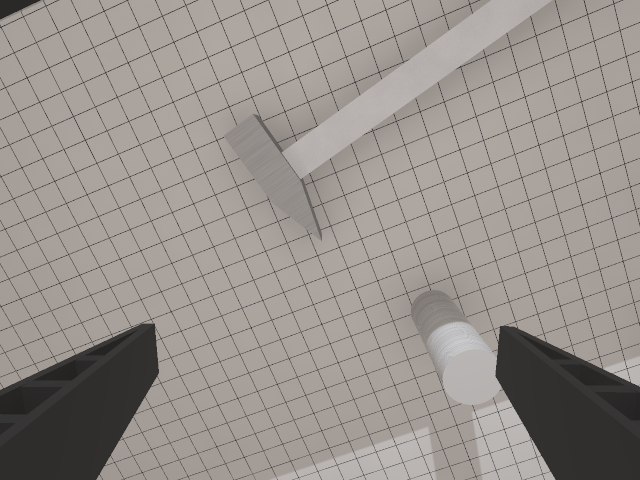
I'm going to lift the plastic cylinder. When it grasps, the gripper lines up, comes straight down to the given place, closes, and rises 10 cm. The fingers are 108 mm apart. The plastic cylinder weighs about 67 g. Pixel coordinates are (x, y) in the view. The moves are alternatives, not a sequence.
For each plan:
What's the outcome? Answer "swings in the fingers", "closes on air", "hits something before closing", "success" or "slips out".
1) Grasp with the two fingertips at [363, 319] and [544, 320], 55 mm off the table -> success
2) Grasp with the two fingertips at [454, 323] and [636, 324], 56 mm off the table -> hits something before closing
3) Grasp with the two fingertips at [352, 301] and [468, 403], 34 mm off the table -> slips out
